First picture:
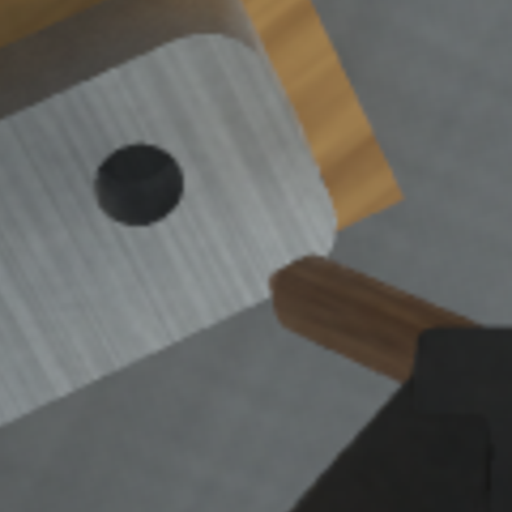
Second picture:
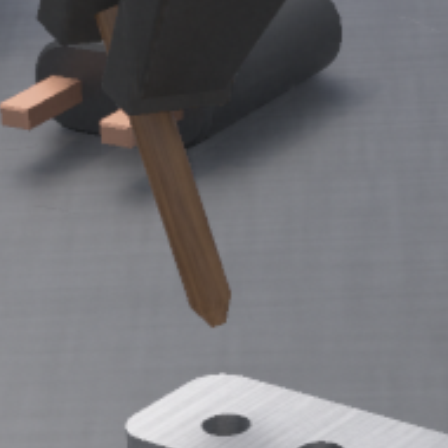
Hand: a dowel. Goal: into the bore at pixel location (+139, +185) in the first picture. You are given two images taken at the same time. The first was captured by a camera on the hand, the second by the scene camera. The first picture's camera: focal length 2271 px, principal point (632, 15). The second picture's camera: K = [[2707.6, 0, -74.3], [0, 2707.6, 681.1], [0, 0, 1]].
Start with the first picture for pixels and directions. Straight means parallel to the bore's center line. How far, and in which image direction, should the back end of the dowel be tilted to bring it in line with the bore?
28° to the left
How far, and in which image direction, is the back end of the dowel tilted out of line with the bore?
28° to the right
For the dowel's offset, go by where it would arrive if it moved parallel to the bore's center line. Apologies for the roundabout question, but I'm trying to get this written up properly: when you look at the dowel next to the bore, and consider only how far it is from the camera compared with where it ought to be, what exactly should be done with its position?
Move it closer to the camera
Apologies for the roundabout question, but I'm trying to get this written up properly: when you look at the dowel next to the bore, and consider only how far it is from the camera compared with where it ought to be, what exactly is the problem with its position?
It's too far from the camera
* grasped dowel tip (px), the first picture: (280, 281)
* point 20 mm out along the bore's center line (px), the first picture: (158, 296)
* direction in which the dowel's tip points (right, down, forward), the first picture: [-0.68, -0.17, 0.71]
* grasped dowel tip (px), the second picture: (218, 325)
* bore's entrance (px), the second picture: (226, 424)
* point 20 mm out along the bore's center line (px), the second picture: (219, 278)
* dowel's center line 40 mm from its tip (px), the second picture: (120, 23)
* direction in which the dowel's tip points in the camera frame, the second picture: [0.32, 0.94, 0.11]
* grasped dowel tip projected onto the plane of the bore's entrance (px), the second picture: (221, 391)
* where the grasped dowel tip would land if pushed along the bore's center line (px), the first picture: (264, 231)
